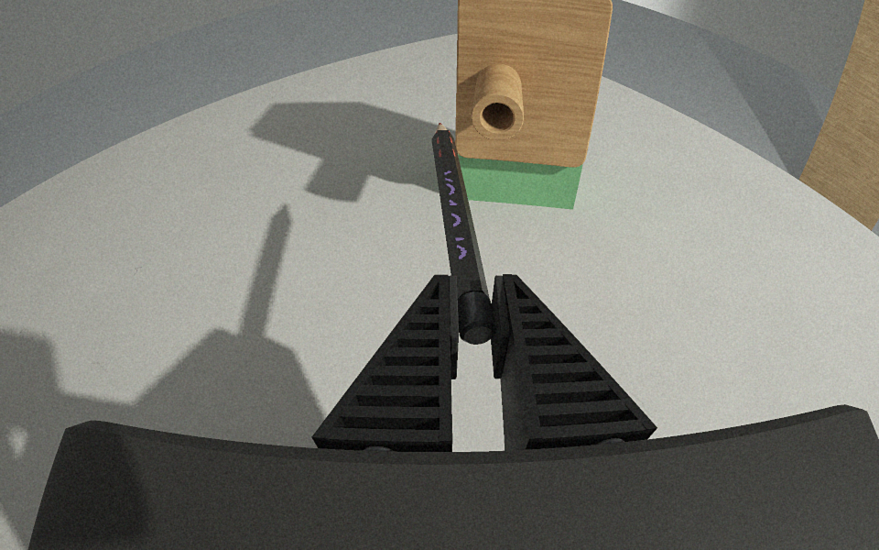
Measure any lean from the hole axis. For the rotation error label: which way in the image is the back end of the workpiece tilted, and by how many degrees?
Right, 12°
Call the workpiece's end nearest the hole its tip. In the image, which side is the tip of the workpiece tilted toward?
Left
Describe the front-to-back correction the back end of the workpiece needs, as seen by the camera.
Leaning away from the camera
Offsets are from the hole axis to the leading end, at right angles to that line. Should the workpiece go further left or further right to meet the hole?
right
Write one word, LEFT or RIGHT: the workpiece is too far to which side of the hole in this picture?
LEFT
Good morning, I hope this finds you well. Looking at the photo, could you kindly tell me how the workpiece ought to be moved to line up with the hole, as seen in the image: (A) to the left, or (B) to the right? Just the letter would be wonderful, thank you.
B
